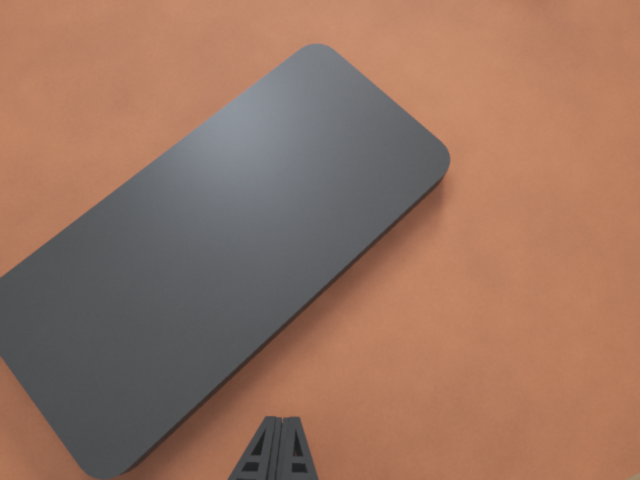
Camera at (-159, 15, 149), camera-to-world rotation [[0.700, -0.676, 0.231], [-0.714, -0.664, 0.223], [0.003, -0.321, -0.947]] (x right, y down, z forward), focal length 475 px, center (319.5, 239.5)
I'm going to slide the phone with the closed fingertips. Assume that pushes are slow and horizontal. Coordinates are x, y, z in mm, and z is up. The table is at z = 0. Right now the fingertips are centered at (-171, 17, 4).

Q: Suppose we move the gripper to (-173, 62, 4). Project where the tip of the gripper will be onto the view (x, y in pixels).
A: (176, 320)

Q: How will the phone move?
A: It slides, and turns clockwise by about 15° (seen from above).
